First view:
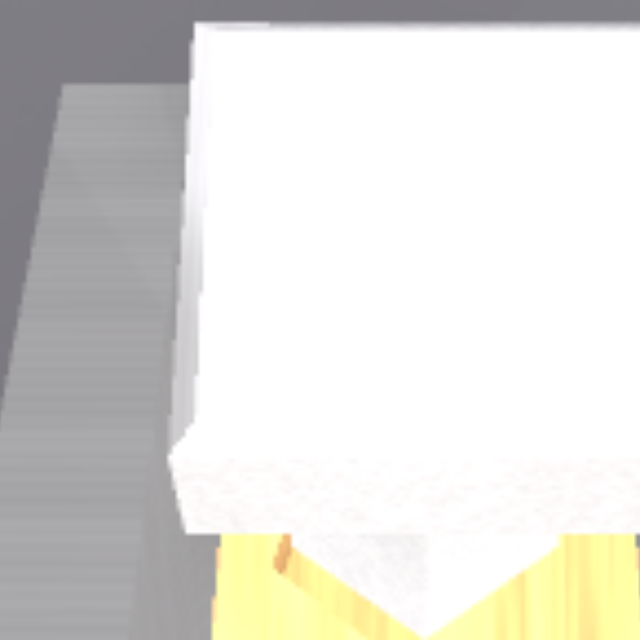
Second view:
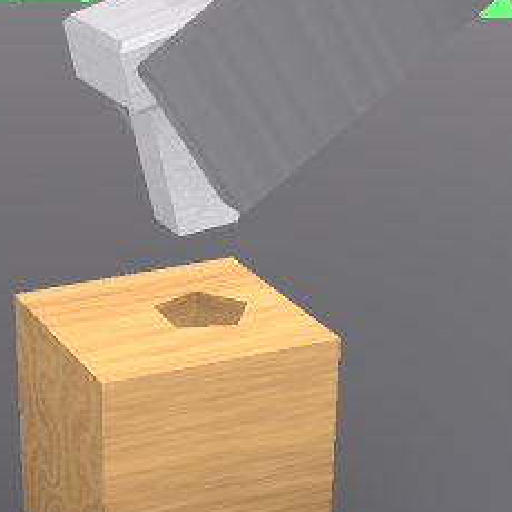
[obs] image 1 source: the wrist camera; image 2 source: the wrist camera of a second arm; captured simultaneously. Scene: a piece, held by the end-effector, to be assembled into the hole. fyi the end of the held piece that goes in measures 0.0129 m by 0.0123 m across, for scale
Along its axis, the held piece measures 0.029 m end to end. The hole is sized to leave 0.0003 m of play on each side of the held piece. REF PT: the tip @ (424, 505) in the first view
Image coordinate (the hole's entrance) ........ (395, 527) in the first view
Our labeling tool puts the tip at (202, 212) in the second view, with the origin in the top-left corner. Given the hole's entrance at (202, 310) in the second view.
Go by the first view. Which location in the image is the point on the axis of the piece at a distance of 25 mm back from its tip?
(428, 271)

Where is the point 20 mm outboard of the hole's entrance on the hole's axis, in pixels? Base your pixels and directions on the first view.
(388, 470)

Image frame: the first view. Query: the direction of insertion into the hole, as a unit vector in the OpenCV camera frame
[0.00, 0.28, 0.96]

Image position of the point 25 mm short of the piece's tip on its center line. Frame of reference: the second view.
(163, 38)

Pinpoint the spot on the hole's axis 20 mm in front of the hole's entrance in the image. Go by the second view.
(203, 171)

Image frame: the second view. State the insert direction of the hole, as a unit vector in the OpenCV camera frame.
[0.02, 0.88, 0.48]

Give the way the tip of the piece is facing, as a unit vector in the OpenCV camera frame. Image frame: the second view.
[0.24, 0.81, 0.54]

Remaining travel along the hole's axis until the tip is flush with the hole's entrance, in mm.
14 mm

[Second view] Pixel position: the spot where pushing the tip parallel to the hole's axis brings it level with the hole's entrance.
(201, 305)

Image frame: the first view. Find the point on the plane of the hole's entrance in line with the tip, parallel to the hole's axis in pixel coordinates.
(425, 541)

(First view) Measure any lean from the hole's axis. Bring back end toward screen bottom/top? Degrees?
Toward screen bottom, 14°

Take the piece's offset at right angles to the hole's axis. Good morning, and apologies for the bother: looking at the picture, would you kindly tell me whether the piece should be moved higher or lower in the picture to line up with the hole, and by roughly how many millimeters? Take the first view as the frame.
Higher, by 1 mm

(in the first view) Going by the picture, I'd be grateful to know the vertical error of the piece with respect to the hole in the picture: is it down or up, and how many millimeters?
Down, 1 mm
